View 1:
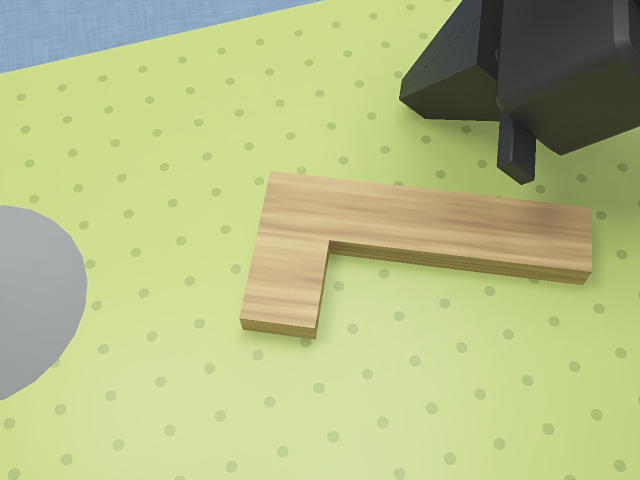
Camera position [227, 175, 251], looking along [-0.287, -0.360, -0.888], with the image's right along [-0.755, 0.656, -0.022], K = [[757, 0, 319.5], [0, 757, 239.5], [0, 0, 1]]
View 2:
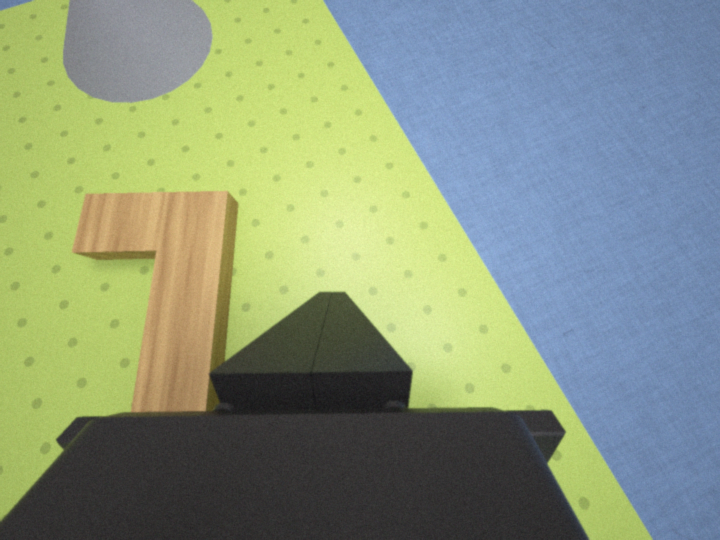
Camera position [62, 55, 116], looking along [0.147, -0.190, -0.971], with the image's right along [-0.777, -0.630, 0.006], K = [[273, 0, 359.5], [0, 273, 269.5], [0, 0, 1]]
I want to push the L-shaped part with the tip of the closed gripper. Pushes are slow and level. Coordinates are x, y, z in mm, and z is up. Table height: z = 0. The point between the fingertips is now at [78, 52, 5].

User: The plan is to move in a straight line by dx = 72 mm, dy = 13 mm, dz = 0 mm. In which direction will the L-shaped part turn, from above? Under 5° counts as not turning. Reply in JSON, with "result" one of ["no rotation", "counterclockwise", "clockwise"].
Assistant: {"result": "counterclockwise"}

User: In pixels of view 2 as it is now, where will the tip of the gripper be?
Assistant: [187, 225]

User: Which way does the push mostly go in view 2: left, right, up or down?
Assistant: left

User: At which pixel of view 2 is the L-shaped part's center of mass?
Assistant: [173, 308]
